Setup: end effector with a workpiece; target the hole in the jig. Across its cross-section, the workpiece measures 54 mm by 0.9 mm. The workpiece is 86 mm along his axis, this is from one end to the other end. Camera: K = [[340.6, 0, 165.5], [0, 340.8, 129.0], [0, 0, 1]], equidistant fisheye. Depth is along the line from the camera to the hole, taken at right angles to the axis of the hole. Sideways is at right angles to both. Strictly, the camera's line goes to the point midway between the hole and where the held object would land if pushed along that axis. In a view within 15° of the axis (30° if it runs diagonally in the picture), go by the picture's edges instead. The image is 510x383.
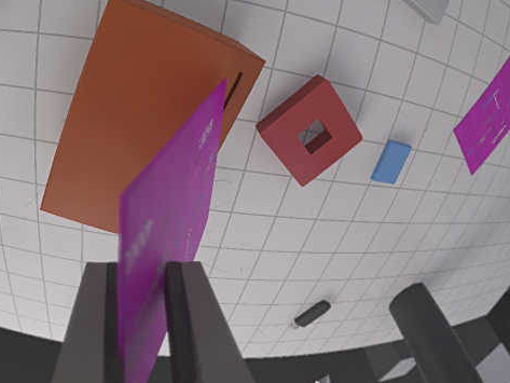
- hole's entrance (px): [207, 139]
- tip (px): [216, 154]
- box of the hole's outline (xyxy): [176, 75, 242, 195]
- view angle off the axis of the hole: 29°
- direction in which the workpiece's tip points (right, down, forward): [0.28, -0.27, 0.92]
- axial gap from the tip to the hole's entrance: 7 mm
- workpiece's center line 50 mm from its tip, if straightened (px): [257, 259]
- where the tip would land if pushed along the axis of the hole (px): [212, 145]
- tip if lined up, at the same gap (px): [211, 148]
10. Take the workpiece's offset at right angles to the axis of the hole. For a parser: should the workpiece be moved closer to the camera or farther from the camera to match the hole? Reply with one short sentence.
It should be moved closer to the camera.
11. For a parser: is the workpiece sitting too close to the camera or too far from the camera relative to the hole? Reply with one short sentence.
It is too far from the camera.
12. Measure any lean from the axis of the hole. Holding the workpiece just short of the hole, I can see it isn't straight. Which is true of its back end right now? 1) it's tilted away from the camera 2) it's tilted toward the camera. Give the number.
2
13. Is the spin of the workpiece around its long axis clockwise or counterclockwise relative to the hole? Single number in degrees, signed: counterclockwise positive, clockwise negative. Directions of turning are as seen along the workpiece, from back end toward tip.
20
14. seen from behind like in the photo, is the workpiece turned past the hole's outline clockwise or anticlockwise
anticlockwise
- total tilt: 22°
